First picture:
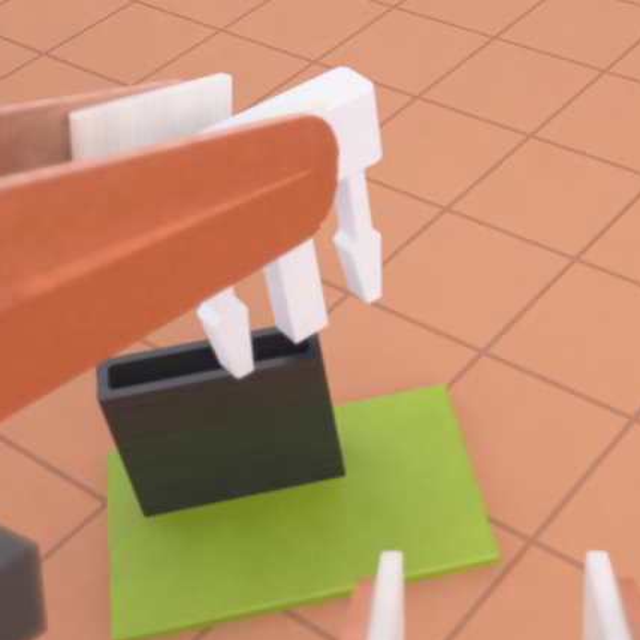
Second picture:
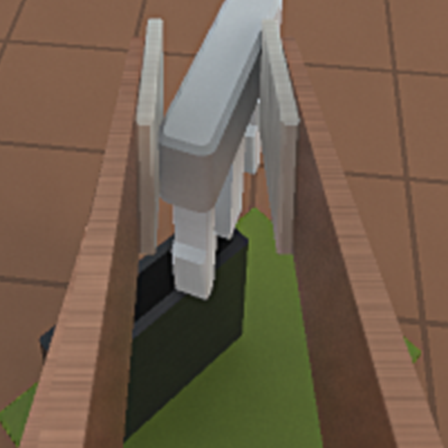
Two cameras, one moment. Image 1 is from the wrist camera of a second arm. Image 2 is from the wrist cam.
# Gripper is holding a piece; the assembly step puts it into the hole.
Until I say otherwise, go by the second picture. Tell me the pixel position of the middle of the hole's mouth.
[149, 287]
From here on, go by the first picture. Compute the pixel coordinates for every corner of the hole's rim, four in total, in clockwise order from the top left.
[107, 365], [305, 327], [310, 351], [107, 391]
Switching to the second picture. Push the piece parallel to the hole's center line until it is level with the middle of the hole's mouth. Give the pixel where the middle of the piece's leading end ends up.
[219, 229]
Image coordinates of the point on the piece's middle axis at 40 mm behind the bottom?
[225, 67]
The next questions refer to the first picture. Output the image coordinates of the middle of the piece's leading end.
[302, 327]
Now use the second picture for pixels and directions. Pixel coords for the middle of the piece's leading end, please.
[220, 220]
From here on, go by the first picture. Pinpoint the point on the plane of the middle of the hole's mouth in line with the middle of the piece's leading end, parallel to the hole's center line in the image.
[305, 339]
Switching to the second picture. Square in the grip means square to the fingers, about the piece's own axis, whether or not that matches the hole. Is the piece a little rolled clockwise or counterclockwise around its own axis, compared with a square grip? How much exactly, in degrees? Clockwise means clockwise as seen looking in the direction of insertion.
Clockwise, 20.2 degrees
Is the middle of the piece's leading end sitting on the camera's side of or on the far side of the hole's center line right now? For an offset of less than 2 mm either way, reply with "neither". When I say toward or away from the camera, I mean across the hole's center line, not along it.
Far side
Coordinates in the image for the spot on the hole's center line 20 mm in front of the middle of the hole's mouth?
[145, 218]
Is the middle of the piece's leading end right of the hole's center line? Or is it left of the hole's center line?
Right
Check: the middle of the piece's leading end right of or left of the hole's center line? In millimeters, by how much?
Right, 13.1 mm
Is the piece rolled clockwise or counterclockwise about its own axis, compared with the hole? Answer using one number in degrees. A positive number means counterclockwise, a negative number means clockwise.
27.6
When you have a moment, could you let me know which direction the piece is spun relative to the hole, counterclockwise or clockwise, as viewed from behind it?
Counterclockwise
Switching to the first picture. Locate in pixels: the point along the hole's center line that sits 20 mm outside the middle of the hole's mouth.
[183, 271]
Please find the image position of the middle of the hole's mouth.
[208, 358]
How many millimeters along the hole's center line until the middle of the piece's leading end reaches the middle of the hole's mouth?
2.7 mm
